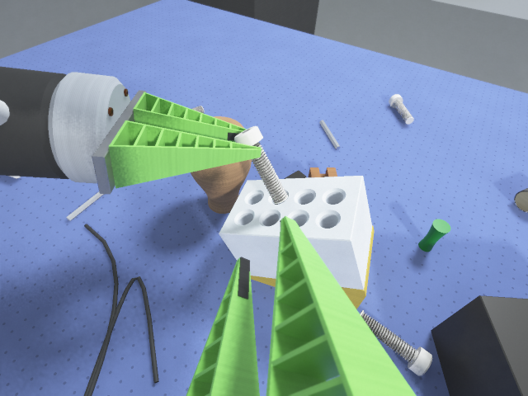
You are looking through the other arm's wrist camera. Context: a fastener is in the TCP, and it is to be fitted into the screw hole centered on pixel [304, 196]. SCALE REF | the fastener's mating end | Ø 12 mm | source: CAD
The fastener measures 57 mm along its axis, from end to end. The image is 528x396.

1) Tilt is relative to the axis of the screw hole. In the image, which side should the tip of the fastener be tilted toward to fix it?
Left
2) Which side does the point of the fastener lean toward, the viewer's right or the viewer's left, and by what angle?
The viewer's right, 5°
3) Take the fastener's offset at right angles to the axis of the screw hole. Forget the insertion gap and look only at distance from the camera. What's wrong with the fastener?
Too close to the camera.
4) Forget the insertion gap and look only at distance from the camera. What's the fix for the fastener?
Move it away from the camera.
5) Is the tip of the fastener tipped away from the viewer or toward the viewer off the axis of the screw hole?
Toward
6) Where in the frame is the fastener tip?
[281, 199]
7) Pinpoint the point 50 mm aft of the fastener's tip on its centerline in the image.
[249, 140]
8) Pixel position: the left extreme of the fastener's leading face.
[274, 203]
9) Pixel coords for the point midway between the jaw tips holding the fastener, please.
[259, 144]
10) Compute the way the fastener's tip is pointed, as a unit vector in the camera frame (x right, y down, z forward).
[0.46, 0.83, 0.31]
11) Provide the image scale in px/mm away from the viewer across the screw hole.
0.9
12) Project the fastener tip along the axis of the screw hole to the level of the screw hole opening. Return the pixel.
[284, 208]
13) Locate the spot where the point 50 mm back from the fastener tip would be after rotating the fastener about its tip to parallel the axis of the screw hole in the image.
[257, 145]
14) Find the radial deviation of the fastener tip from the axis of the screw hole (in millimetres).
18 mm
